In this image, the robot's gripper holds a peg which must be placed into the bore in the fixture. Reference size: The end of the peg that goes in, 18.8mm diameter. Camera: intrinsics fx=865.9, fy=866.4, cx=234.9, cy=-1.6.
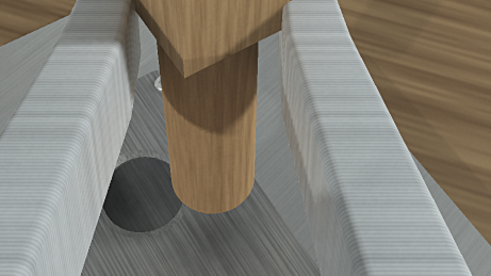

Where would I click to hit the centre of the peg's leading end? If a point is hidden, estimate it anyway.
(212, 175)

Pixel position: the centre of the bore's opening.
(142, 191)

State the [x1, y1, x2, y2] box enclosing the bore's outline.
[101, 155, 183, 230]

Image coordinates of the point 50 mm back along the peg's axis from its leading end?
(207, 35)

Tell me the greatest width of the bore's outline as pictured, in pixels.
84 px

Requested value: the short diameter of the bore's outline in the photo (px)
74 px

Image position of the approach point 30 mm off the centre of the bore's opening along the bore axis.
(131, 126)

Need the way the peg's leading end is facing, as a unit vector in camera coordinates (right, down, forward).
[0.00, 0.67, 0.75]

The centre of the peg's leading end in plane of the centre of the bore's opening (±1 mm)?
no

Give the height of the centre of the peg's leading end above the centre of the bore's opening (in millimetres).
13.5 mm

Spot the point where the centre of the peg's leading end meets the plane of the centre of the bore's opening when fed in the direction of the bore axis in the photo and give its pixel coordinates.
(214, 203)

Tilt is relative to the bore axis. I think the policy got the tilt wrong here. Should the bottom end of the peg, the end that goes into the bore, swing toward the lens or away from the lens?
away

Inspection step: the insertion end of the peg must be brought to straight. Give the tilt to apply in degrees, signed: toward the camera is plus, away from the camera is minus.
-2°

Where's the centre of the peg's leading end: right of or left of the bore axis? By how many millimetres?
right, 16.6 mm

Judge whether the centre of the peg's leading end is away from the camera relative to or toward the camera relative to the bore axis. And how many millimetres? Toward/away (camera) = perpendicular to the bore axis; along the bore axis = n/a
toward, 5.3 mm

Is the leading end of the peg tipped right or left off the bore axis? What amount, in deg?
0 degrees
